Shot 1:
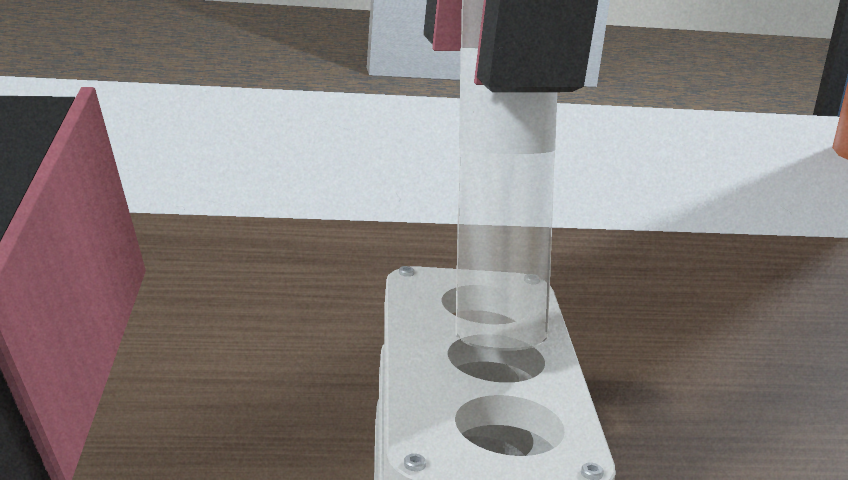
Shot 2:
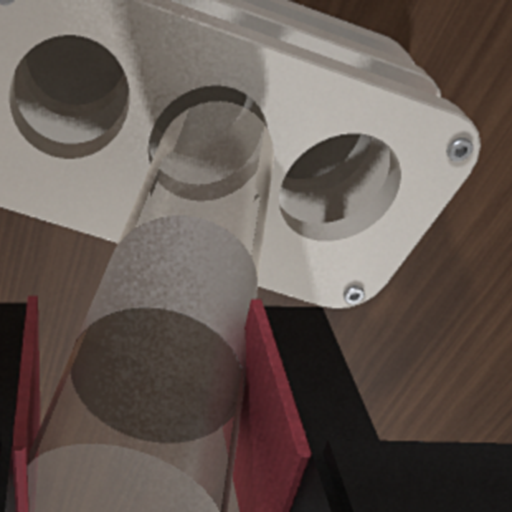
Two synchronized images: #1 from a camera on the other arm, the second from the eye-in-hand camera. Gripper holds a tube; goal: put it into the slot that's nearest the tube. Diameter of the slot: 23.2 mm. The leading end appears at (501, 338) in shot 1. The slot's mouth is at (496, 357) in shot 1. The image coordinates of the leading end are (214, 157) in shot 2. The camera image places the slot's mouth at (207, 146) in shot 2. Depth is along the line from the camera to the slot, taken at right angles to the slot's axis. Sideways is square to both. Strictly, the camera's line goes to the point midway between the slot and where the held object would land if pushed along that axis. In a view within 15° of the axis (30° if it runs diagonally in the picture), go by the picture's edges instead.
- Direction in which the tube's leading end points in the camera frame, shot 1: [-0.01, 0.98, 0.20]
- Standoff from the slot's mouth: 0.0056 m
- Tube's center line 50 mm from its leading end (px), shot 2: (174, 304)
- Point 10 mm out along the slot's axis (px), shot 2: (212, 168)
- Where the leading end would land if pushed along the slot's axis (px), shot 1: (498, 359)
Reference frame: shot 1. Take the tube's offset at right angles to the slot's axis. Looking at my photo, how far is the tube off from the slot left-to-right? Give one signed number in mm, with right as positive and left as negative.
+0.6 mm
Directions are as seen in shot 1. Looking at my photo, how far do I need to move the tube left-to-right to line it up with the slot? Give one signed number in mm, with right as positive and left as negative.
-0.6 mm
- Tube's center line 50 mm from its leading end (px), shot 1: (507, 124)
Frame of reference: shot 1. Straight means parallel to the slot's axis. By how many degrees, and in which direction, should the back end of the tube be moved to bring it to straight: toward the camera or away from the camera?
10°, toward the camera
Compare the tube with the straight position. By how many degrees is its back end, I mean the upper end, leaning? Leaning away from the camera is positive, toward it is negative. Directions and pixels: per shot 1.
+10°
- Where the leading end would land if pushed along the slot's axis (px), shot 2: (212, 145)
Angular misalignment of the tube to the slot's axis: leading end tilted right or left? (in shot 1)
Right
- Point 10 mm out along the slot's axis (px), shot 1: (500, 319)
